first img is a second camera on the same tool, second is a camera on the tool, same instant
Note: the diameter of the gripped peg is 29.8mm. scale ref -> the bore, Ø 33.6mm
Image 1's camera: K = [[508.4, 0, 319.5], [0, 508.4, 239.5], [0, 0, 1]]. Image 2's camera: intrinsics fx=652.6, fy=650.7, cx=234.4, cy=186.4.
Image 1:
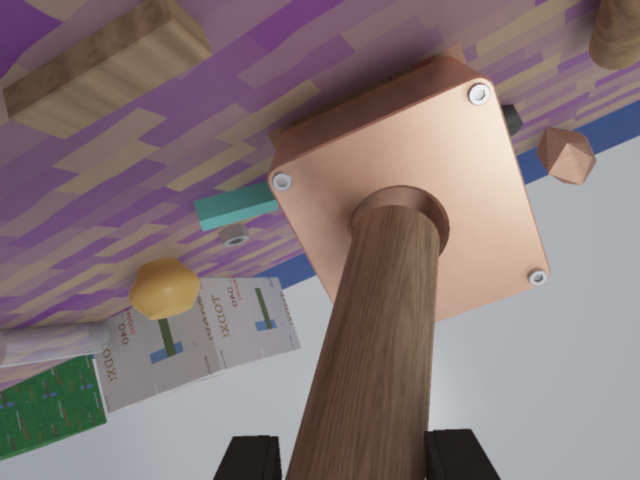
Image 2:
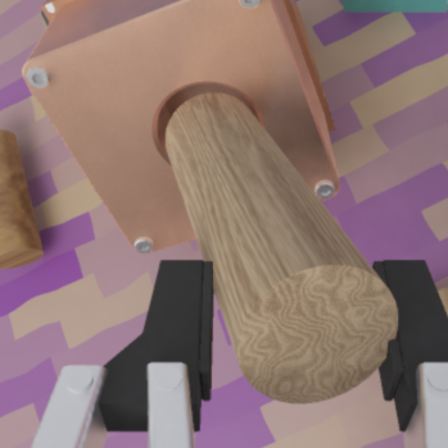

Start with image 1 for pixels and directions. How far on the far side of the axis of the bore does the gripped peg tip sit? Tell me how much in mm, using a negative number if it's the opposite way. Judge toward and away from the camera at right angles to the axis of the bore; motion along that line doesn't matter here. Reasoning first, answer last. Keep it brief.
Image 1: tip at (395, 240), bore at (398, 233)
Image 2: tip at (212, 138), bore at (208, 132)
Let g be the gap along the axis, d the offset away from image 1's camera, and s the offset to the right in image 1
s ≈ -1.4 mm
In image 1 it looks 2.2 mm out along the axis: 0.45 g + 0.89 d + 0.01 s = 2.2
In image 2 it looks 1.7 mm out along the axis: 0.52 g - 0.81 d + 0.27 s = 1.7
Solving: g = 4.4 mm, d = 0.3 mm
Final answer: 0.3
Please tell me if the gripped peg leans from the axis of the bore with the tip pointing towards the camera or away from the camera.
Towards
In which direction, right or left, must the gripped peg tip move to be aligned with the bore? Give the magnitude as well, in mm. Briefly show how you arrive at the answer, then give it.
Tip at (395, 240), bore at (398, 233)
Gap along the axis ≈ 4.4 mm
Pushed straight in, it lands at (394, 235)
Its miss has a component of 4.0 px left
Scale that way ≈ 2.84 px/mm
Offset = 4.0 / 2.84 = 1.4 mm
Final answer: Right, 1.4 mm
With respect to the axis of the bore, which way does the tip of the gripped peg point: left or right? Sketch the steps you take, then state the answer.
Tip at (395, 240)
50 mm back along its center line: (377, 351)
If it were straight, that would be at (418, 326)
The difference has a component of 47.3 px left
At about 3.76 px/mm, that's 47.3 / 3.76 = 12.6 mm
Its rear end leans asin(12.6 / 50) = 15° that way, so its tip points right
Final answer: Right
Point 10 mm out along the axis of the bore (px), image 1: (401, 246)
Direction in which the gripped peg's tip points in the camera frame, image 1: [0.22, -0.61, 0.76]
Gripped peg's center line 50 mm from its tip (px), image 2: (248, 206)
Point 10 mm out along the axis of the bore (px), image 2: (207, 149)
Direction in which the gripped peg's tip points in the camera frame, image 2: [-0.21, -0.41, 0.89]
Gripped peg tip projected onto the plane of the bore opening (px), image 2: (212, 130)
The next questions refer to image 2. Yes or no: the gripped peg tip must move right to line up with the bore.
No
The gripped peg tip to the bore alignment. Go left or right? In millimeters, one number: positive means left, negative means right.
1.3
